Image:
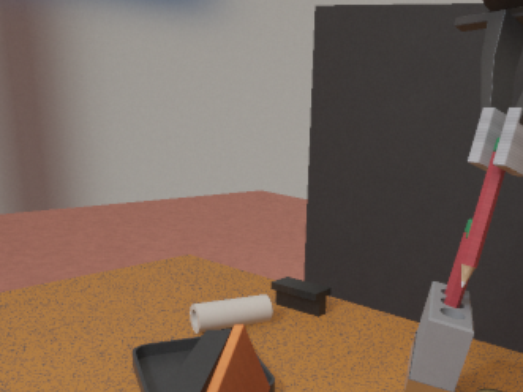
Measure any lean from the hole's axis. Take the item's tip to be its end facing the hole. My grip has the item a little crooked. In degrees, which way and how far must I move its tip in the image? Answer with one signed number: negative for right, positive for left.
2°
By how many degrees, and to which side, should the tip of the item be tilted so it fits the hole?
2° to the left
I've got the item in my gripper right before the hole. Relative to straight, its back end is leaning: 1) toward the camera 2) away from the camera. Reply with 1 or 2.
2
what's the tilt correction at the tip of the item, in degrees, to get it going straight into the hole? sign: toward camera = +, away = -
-13°
